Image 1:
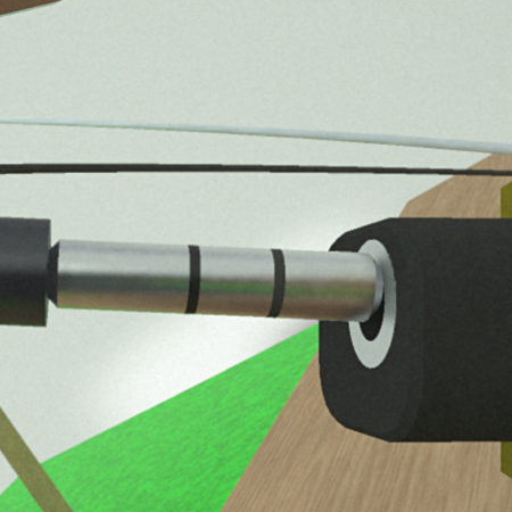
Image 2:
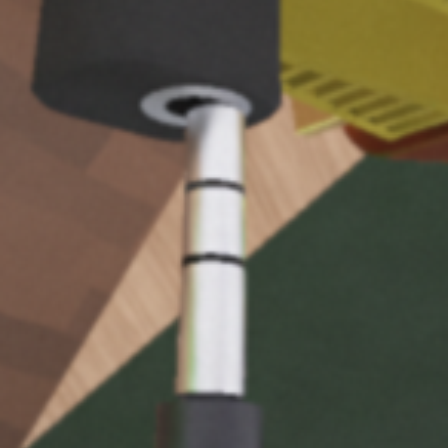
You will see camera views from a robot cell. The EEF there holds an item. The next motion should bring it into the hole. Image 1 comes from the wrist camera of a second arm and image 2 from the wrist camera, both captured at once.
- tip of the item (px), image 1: (374, 288)
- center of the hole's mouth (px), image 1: (370, 303)
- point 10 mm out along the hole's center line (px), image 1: (265, 303)
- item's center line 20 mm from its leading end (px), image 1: (157, 278)
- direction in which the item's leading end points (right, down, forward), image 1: [1.00, 0.04, 0.02]
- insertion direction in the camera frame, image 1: [1.00, 0.00, 0.05]
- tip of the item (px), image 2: (216, 109)
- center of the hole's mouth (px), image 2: (196, 107)
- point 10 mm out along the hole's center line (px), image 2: (193, 196)
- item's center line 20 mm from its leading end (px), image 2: (212, 296)
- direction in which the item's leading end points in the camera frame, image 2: [0.02, -0.87, 0.50]
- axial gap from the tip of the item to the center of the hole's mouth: 0.3 mm
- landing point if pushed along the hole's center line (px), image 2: (216, 107)
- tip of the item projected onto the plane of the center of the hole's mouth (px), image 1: (377, 288)

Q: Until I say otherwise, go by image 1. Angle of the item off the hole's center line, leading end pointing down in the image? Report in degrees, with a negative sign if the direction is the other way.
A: 2

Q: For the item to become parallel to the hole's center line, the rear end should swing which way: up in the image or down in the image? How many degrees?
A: 2° down

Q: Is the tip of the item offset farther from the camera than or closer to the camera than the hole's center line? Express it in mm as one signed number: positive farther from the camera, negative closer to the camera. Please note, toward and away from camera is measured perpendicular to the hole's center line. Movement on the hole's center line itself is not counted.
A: -1.6

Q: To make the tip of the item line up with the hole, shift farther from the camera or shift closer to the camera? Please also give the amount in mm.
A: 1.6 mm farther

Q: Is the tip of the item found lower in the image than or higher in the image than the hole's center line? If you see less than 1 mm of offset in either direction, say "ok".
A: higher

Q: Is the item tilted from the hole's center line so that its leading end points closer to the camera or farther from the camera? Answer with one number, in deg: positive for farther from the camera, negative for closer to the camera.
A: -2

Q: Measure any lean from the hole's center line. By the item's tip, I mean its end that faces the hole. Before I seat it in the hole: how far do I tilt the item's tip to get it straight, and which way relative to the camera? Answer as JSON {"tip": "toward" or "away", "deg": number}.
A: {"tip": "away", "deg": 2}

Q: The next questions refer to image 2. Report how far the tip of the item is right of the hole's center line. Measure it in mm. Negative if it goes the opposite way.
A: 2.2

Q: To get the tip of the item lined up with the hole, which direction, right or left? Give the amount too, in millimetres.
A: 2.2 mm left
